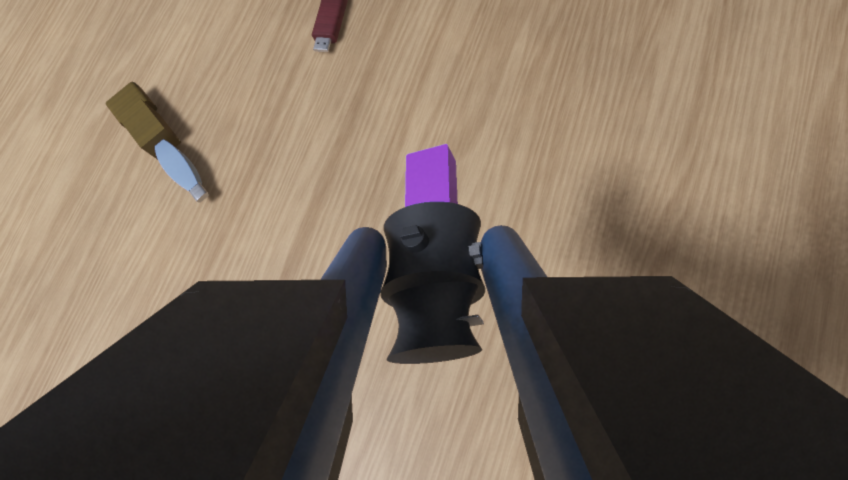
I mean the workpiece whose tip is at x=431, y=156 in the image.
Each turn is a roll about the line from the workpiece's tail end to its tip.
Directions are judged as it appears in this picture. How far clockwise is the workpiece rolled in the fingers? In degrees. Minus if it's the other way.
-20
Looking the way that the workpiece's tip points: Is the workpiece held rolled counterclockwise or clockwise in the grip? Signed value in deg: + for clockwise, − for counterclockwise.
-20
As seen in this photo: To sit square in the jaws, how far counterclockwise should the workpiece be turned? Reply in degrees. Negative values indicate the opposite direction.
-20
